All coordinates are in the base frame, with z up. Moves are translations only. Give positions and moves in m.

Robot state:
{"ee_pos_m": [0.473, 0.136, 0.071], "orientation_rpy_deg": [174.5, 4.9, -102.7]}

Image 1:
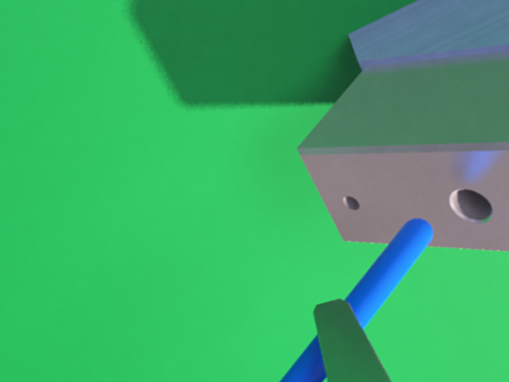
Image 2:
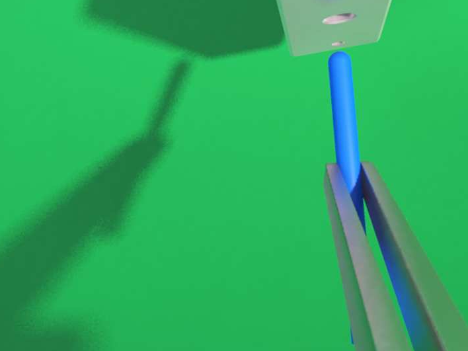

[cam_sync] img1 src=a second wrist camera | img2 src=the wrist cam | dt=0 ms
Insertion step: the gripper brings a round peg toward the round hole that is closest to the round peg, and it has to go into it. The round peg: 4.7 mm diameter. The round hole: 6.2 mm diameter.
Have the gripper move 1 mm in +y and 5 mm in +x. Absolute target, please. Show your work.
Now at [0.473, 0.136, 0.071]
Move by [0.005, 0.001, 0.000]
x: 0.473 + 0.005 = 0.478
y: 0.136 + 0.001 = 0.137
z: 0.071 + 0.000 = 0.071
Answer: [0.478, 0.137, 0.071]
